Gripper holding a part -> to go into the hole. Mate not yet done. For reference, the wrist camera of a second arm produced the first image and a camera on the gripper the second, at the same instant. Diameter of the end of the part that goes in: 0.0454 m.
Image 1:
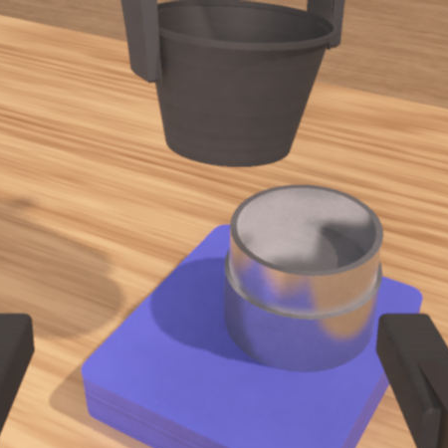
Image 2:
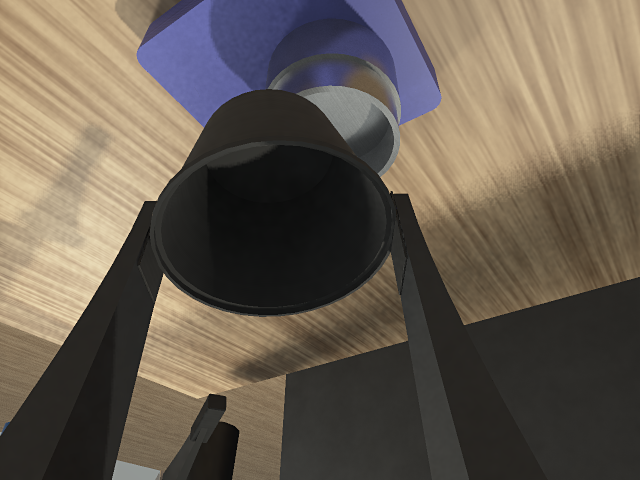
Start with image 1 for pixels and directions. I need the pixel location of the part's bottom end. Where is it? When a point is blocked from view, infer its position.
[228, 143]
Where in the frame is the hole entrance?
[306, 226]
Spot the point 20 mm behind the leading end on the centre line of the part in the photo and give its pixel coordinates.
[232, 89]
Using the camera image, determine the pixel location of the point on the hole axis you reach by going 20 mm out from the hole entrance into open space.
[309, 181]
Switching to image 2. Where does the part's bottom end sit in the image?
[269, 151]
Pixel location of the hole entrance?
[331, 145]
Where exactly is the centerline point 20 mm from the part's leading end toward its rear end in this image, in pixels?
[273, 188]
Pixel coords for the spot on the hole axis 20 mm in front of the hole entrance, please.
[331, 179]
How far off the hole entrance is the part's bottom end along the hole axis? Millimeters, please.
30.1 mm
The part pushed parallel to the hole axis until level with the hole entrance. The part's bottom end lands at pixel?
[276, 98]
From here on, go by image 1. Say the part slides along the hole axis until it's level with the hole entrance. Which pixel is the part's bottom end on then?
[227, 210]
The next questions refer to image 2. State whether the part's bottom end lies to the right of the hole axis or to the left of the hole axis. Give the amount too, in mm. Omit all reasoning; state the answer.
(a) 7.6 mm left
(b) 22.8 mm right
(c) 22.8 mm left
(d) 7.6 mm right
c
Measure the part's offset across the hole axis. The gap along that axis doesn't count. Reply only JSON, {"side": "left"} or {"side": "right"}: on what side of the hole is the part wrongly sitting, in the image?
{"side": "left"}
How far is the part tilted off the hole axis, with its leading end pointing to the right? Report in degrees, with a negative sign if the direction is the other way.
-8
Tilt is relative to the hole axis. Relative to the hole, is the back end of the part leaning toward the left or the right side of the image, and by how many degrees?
Toward the right side, 8 degrees
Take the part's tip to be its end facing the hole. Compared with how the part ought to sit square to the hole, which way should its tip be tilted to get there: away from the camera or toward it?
Toward it
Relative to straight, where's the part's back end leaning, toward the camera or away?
It's leaning toward the camera.
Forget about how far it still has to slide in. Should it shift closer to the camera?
No
